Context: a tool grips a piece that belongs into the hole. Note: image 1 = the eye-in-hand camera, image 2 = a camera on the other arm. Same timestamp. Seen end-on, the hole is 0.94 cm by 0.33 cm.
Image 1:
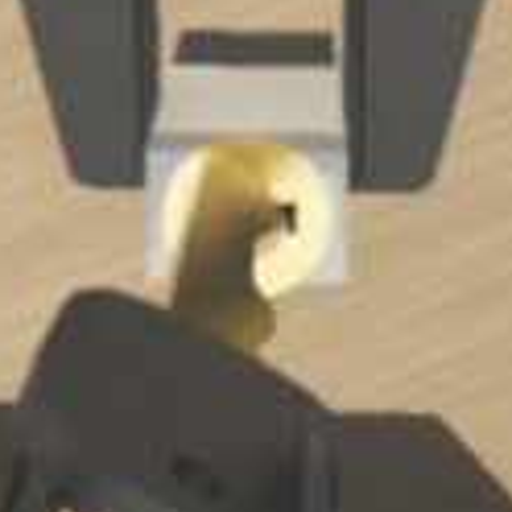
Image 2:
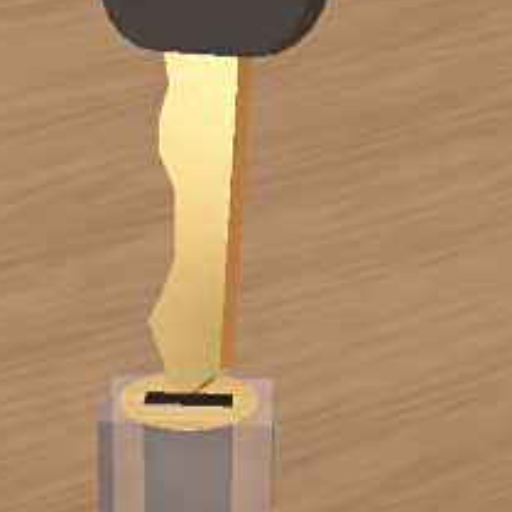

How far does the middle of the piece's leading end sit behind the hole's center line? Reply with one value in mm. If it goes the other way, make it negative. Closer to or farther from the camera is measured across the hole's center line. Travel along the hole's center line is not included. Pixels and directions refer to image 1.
-3.7
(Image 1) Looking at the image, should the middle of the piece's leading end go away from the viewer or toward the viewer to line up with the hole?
away
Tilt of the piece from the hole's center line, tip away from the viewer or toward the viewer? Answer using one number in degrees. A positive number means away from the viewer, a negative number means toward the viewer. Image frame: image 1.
-6
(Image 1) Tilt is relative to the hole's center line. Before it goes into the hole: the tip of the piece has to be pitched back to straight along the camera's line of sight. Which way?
Away from the lens
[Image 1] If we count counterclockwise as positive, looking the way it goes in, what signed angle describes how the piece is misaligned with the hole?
-29°
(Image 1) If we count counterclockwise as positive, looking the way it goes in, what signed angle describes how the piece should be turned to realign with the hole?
29°
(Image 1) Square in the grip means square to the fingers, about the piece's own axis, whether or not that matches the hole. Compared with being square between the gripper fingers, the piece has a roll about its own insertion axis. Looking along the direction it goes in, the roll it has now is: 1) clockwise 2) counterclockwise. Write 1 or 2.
1
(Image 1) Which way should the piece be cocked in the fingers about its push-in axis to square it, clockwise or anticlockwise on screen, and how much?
anticlockwise, 29°
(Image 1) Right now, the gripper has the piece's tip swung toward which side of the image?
Right
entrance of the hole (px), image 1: [246, 217]
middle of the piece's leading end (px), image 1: [244, 185]
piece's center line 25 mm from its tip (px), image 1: [221, 308]
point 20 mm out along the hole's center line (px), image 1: [241, 291]
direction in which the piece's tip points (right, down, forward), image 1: [0.13, -0.19, 0.97]
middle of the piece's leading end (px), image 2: [187, 386]
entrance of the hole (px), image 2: [188, 399]
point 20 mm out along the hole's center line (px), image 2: [188, 217]
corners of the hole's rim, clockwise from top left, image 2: [146, 391], [233, 394], [232, 407], [143, 404]
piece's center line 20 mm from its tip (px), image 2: [197, 193]
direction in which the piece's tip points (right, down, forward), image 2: [-0.05, 0.98, 0.17]
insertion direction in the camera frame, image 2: [0.01, 0.97, 0.26]
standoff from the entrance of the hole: 3.1 mm
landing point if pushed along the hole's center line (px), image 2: [187, 414]
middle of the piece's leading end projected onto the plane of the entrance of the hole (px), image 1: [245, 176]
